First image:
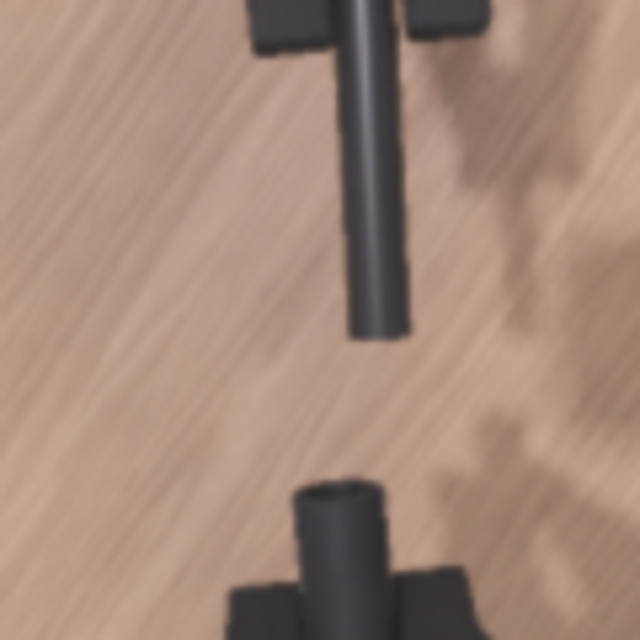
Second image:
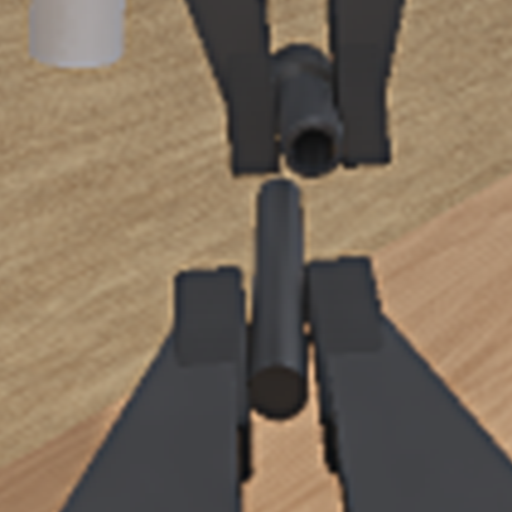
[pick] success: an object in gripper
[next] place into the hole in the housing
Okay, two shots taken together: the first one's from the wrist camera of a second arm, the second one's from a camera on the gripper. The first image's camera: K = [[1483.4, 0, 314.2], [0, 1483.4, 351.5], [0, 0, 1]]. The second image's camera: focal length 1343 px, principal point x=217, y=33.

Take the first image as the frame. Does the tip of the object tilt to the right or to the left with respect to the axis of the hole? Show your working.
Tip at x=380, y=337
30 mm back along its center line: x=366, y=49
If it were straight, that would be at x=354, y=50
The difference has a component of 12.3 px to the right
At about 9.71 px/mm, that's 12.3 / 9.71 = 1.3 mm
Its tail end leans asin(1.3 / 30) = 2° that way, so its tip points to the left
Answer: Left
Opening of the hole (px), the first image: x=337, y=489
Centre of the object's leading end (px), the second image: x=279, y=198
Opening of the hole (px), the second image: x=312, y=149
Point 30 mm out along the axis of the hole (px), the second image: x=327, y=224
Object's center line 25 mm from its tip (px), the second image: x=279, y=271
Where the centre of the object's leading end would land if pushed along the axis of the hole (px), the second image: x=275, y=161
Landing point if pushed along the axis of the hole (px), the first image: x=393, y=480
